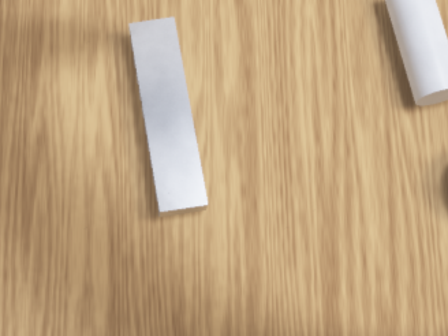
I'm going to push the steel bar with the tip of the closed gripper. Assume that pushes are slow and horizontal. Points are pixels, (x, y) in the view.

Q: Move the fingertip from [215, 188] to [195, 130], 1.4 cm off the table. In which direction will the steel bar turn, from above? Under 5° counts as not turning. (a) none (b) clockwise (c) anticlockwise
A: a
